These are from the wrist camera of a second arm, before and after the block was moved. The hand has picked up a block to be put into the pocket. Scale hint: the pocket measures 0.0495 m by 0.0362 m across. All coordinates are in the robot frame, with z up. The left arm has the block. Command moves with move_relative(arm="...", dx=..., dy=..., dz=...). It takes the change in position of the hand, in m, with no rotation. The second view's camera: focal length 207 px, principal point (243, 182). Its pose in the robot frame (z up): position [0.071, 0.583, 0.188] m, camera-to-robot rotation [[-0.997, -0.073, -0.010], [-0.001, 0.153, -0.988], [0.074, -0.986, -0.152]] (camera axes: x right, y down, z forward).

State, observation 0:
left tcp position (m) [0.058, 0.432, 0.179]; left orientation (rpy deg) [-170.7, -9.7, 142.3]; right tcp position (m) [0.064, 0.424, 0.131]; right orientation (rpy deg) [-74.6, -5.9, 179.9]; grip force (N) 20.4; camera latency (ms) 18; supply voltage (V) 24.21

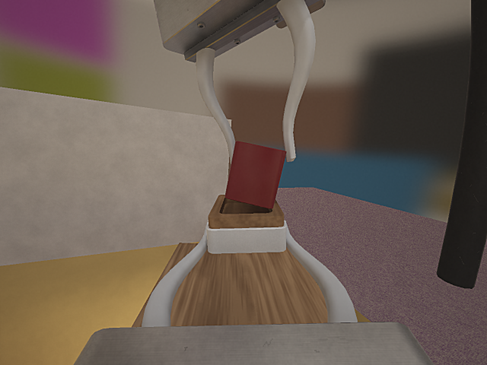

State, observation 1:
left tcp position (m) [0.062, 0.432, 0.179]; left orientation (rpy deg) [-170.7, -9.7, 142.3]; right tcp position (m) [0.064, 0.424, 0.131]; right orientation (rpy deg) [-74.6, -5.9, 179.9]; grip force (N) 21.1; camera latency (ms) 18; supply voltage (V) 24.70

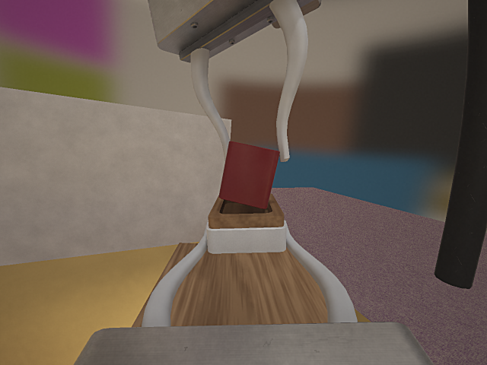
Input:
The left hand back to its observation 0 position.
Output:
move_relative(arm="left", dx=-0.004, dy=0.000, dz=0.000)
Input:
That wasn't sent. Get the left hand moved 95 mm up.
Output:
move_relative(arm="left", dx=0.000, dy=0.000, dz=0.095)
